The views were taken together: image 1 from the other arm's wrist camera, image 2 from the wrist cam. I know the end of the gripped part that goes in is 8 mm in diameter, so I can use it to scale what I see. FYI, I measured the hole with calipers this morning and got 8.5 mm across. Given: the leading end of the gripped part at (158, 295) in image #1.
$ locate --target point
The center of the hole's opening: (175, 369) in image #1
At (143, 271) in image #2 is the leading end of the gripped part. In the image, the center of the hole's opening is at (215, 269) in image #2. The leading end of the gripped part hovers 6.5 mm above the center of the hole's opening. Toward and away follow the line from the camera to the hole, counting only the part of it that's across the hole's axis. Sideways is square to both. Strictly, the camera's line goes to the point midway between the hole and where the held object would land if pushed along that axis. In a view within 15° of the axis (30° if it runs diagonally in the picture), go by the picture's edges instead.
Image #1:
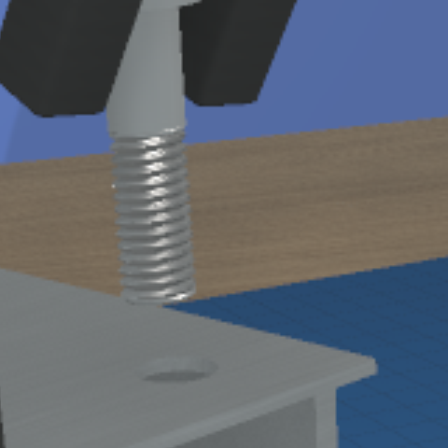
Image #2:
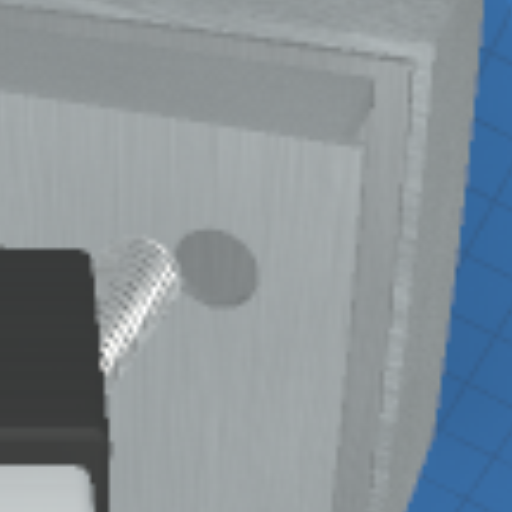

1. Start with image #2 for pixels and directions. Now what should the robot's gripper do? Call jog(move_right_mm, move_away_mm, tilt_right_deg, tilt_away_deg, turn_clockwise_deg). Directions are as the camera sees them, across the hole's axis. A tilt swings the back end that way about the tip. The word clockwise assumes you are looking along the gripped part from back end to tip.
jog(5.2, -0.3, 0, -1, 0)
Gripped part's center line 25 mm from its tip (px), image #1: (141, 52)
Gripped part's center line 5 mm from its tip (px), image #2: (121, 299)
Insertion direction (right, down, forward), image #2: [0.43, -0.44, 0.79]
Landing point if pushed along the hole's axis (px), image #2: (168, 238)
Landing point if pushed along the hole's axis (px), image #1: (162, 355)
